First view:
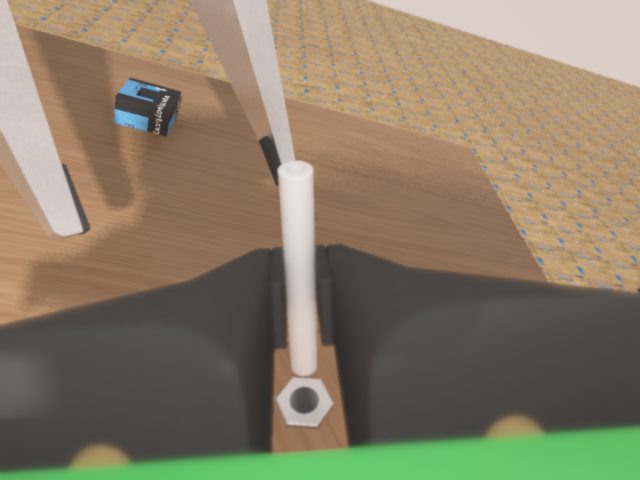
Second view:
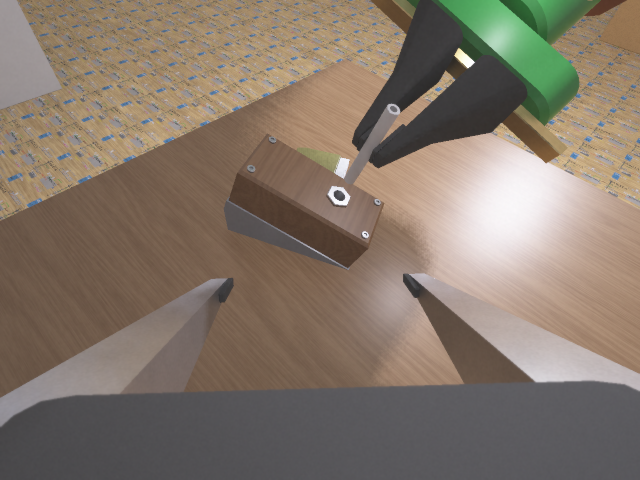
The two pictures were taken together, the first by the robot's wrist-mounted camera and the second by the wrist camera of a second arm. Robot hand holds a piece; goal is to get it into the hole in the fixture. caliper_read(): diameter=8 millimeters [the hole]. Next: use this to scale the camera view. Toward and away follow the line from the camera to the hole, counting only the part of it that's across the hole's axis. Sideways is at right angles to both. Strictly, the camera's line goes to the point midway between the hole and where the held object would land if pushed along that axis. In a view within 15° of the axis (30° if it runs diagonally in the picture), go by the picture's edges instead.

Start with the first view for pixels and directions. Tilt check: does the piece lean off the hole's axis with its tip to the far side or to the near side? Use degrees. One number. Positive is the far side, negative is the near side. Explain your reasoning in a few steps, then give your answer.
Tip at [304, 365]
50 mm back along its center line: [296, 194]
If it were straight, that would be at [294, 216]
The difference has a component of 23.6 px to the far side
At about 3.55 px/mm, that's 23.6 / 3.55 = 6.6 mm
Its back end leans asin(6.6 / 50) = 8° that way, so its tip points to the near side
Answer: -8
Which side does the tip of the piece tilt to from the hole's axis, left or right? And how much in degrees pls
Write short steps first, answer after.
Tip at [304, 365]
50 mm back along its center line: [296, 194]
If it were straight, that would be at [294, 216]
The difference has a component of 3.3 px right
At about 5.38 px/mm, that's 3.3 / 5.38 = 0.6 mm
Its back end leans asin(0.6 / 50) = 1° that way, so its tip points left
Answer: left, 1 deg
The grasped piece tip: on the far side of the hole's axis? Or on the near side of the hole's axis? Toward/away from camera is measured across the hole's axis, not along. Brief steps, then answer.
The first view: tip at [304, 365], hole at [304, 399]
The second view: tip at [349, 179], hole at [339, 195]
Let g be the gap along the axis, d the offset away from the first view's camera, and s the offset to the right in the first view
s ≈ 0.5 mm
In the first view it looks 8.3 mm out along the axis: 0.47 g + 0.88 d = 8.3
In the second view it looks 10.7 mm out along the axis: 0.7 g - 0.7 d + 0.16 s = 10.7
Solving: g = 16.0 mm, d = 0.9 mm
Answer: far side
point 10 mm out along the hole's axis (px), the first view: [303, 380]
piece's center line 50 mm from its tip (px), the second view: [388, 118]
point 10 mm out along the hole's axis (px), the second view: [346, 185]
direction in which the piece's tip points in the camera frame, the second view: [-0.27, 0.42, 0.87]
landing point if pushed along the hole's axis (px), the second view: [337, 195]
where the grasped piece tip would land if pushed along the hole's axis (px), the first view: [306, 397]
